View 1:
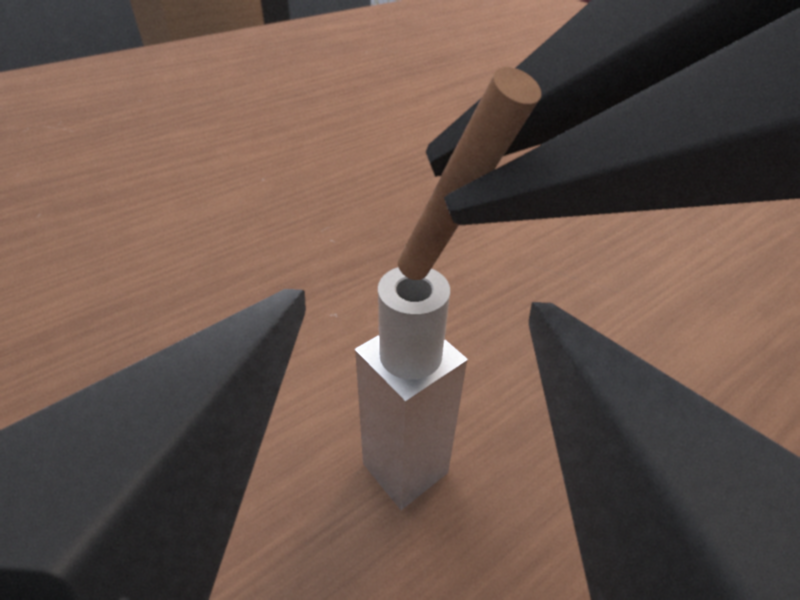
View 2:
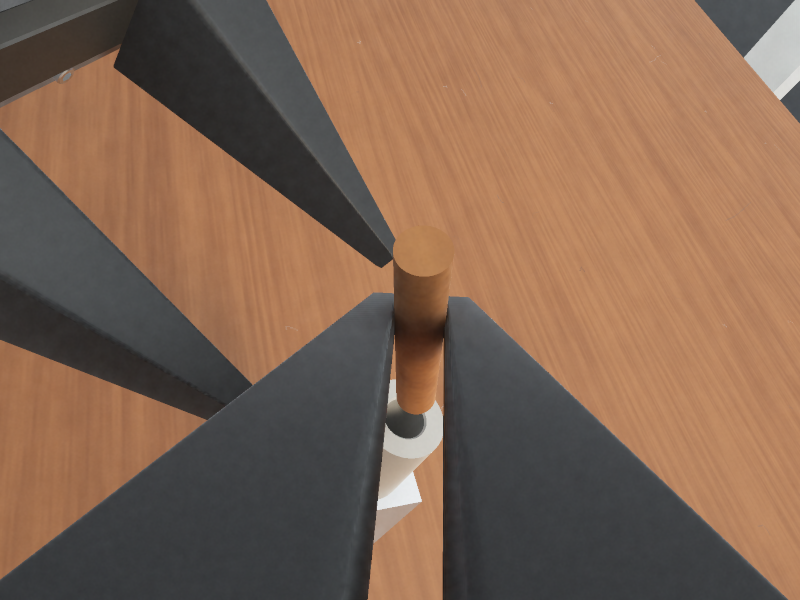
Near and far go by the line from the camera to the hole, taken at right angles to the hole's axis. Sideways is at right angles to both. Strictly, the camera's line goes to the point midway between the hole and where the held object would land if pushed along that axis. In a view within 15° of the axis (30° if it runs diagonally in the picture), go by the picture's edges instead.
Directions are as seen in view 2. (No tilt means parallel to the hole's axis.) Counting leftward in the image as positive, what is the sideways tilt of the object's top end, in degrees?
12°
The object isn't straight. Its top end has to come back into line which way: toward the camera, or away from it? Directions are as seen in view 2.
away
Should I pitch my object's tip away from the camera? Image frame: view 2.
No.
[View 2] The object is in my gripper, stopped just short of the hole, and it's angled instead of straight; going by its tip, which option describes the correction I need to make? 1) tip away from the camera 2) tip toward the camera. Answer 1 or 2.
2
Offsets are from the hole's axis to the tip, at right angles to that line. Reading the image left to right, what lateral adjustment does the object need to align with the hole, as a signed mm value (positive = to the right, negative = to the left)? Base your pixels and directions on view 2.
+1.3 mm
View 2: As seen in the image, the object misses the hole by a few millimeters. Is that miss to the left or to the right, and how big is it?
To the left, 1.3 mm
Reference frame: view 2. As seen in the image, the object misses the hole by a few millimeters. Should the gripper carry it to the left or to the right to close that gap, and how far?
To the right, 1.3 mm
